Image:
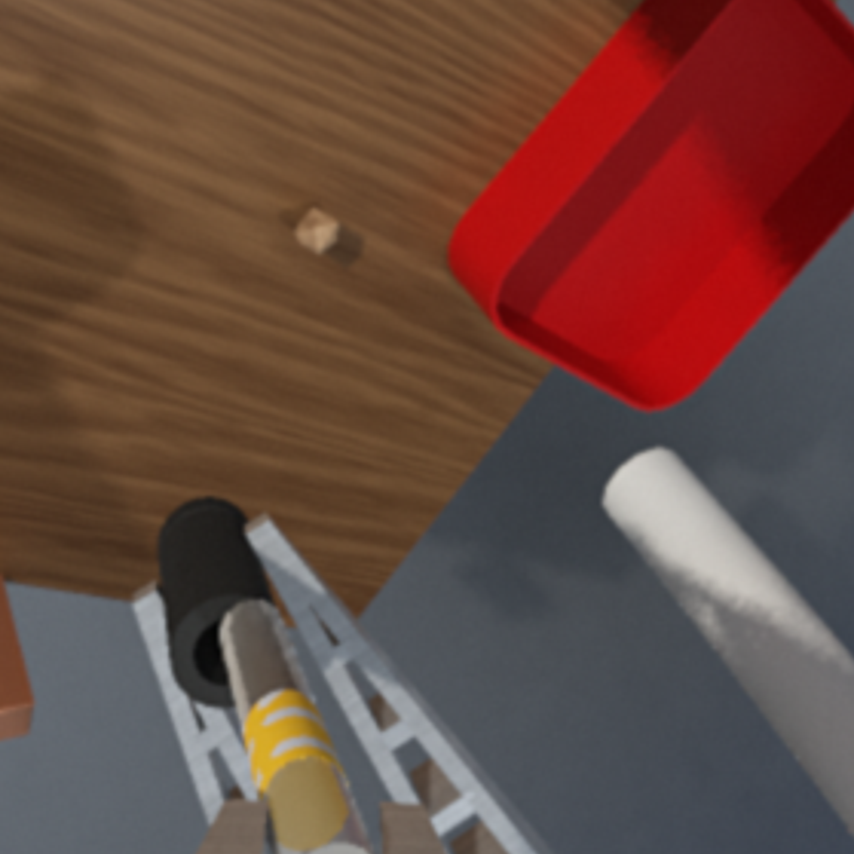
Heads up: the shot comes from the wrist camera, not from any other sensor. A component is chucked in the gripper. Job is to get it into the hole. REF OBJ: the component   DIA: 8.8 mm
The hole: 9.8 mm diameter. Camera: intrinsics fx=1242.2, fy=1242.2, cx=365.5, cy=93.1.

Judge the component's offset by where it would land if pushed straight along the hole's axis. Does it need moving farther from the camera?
Yes.
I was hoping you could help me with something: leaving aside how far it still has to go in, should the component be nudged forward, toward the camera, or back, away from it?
back
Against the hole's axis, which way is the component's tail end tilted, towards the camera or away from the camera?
towards
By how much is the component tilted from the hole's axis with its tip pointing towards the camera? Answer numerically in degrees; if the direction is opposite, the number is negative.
-8.5
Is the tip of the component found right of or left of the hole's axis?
right
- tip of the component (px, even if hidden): [251, 630]
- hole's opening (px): [227, 651]
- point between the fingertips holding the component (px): [323, 823]
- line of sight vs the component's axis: 18.8°
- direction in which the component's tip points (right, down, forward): [-0.19, 0.09, 0.98]
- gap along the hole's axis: 3.0 mm
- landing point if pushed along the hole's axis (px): [249, 619]
